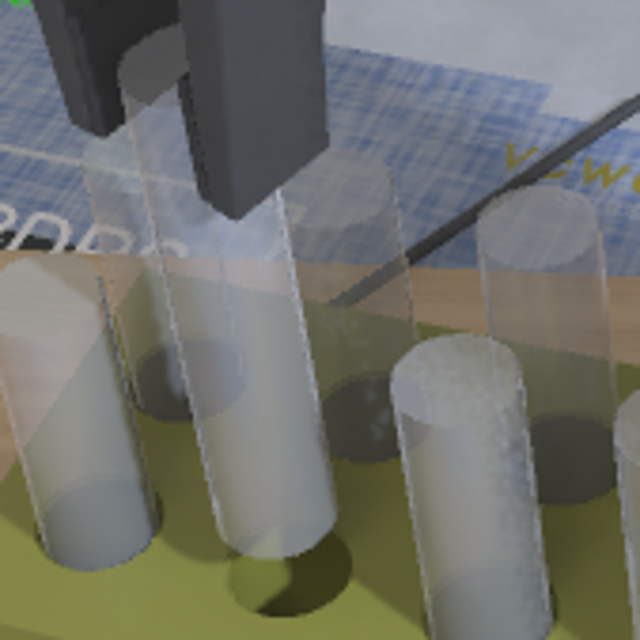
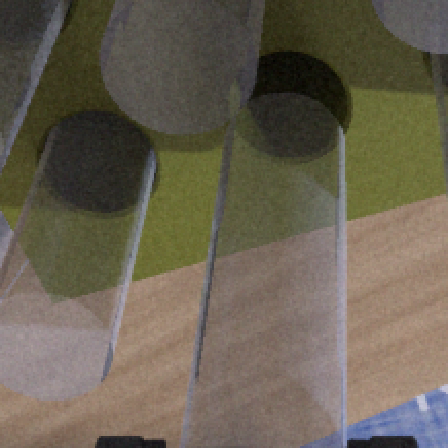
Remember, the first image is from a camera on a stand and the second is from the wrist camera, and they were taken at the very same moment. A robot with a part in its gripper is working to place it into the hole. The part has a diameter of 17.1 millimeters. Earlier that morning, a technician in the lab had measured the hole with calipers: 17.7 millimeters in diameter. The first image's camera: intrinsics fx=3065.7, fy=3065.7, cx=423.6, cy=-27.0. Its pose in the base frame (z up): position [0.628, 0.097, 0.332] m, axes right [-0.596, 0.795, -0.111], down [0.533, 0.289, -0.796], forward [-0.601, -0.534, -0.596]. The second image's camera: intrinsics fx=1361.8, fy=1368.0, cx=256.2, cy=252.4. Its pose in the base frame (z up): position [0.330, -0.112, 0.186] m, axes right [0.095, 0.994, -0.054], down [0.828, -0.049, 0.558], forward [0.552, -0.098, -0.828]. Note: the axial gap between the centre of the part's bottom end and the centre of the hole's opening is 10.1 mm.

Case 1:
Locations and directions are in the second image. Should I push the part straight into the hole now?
Yes. It's lined up and straight, so guide it straight in.
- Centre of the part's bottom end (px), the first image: [278, 517]
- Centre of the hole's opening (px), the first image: [289, 565]
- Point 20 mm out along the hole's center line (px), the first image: [269, 467]
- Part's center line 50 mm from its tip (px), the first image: [224, 253]
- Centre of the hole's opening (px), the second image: [287, 108]
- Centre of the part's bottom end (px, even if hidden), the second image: [284, 143]
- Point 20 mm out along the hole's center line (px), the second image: [282, 178]
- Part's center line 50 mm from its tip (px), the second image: [268, 367]
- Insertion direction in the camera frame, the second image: [0.05, -0.56, 0.83]
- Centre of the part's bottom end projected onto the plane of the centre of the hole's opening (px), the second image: [287, 109]
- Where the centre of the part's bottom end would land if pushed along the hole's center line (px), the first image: [288, 566]
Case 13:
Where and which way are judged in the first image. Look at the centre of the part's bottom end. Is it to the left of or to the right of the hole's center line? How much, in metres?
0.000 m
